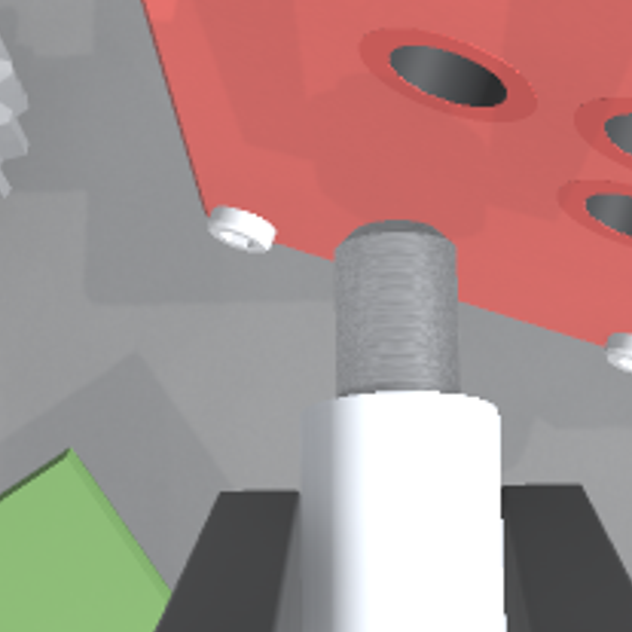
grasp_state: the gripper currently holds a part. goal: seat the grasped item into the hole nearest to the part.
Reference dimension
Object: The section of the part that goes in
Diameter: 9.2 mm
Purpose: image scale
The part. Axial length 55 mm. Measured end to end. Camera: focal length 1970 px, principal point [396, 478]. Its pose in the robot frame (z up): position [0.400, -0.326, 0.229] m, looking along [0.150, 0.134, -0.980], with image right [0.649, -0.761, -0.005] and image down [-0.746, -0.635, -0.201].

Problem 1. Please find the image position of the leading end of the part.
[394, 233]
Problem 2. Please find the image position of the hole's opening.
[448, 76]
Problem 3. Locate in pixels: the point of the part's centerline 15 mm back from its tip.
[399, 428]
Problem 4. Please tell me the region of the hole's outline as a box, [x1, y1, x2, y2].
[389, 44, 507, 107]
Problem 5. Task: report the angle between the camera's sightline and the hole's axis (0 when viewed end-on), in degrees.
67.7
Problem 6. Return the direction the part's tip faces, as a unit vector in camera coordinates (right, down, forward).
[-0.02, -0.98, 0.19]
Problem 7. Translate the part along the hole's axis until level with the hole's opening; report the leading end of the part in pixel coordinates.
[448, 80]
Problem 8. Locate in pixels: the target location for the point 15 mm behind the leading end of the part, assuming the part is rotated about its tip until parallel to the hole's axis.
[330, 417]
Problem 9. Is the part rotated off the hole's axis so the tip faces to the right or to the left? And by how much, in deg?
19.5° left
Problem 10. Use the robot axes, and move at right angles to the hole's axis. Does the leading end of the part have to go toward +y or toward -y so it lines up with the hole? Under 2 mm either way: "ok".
ok
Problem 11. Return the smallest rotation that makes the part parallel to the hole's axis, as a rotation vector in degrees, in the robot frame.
[0, 1, -20]
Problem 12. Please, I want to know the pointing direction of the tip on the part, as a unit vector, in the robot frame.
[0.75, 0.66, 0.01]
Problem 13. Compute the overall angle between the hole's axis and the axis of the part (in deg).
19.5
